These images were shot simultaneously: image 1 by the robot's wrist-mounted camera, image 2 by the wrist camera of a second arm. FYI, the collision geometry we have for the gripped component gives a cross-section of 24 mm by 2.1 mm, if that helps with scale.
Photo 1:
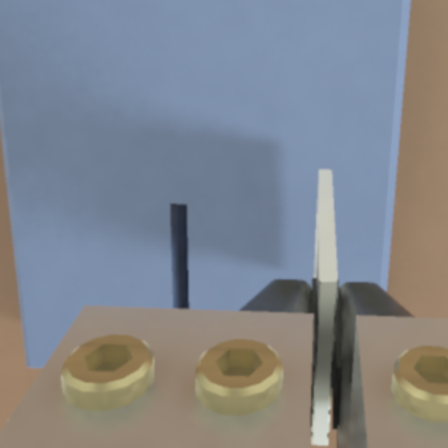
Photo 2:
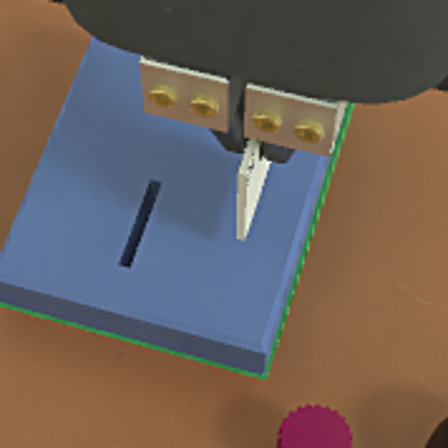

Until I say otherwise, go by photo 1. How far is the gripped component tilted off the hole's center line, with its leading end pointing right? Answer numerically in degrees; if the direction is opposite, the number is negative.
-1.2
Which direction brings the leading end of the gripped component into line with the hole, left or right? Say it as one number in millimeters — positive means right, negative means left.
-22.6
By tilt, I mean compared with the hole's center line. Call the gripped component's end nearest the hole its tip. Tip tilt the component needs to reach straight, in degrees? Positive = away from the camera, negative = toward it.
+2.4°
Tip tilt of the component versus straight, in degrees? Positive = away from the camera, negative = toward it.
-2.4°
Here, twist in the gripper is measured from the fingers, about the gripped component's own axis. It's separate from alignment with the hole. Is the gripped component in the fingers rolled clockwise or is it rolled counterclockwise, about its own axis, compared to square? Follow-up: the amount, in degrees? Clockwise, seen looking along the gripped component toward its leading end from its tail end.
0.0°
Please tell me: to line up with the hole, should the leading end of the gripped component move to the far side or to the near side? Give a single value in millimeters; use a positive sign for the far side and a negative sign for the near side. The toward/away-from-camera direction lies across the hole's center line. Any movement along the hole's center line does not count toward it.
16.0
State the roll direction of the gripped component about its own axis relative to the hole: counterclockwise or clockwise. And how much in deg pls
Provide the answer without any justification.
0.0°
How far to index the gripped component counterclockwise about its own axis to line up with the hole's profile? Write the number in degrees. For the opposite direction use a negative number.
0.0
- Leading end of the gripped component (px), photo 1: [322, 235]
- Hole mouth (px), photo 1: [180, 266]
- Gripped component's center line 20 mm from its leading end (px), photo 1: [323, 307]
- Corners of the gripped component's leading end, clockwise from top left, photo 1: [318, 168], [331, 169], [325, 296], [313, 296]
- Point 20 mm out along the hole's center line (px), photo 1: [150, 332]
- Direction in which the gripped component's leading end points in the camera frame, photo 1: [-0.02, -0.33, 0.94]
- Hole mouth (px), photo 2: [140, 223]
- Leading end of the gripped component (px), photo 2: [254, 196]
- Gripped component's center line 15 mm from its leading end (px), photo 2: [256, 165]
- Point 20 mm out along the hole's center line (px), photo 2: [135, 179]
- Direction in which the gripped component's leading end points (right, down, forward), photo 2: [0.06, 0.39, 0.92]
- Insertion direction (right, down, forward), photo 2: [0.05, 0.43, 0.90]
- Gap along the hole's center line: 7.0 mm
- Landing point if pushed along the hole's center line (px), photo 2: [253, 211]
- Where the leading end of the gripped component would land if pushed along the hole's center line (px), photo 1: [322, 217]
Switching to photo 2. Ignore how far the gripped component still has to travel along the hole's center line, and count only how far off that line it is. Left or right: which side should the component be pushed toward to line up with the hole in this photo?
left
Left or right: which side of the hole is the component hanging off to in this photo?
right
